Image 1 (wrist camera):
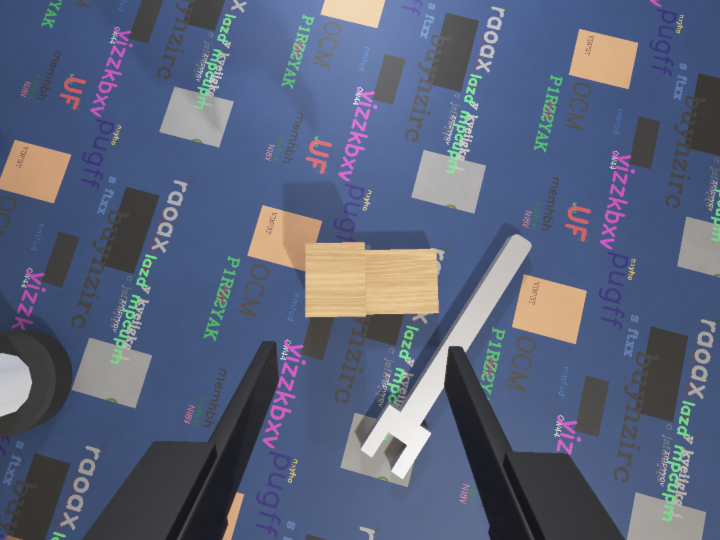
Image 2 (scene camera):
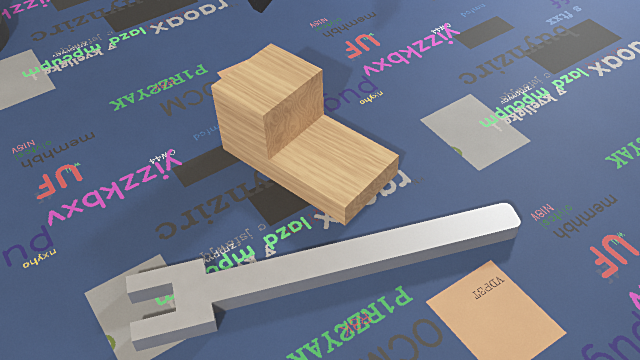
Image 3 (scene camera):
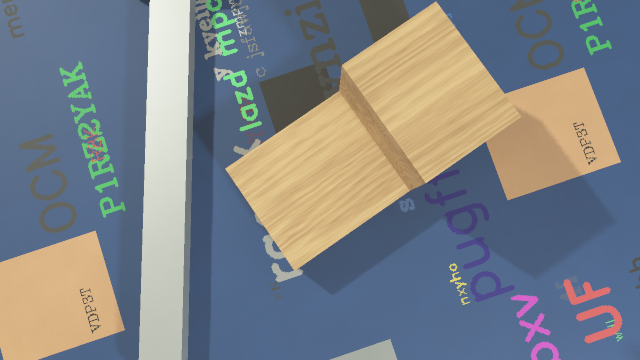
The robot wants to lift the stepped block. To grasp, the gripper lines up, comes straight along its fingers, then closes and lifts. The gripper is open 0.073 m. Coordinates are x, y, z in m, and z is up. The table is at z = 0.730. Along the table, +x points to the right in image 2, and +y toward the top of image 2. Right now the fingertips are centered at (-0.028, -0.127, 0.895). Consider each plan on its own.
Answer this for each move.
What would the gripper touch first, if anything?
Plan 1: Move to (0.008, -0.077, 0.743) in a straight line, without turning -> The stepped block
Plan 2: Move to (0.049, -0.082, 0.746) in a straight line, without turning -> The stepped block
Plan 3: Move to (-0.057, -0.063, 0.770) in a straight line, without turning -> The stepped block
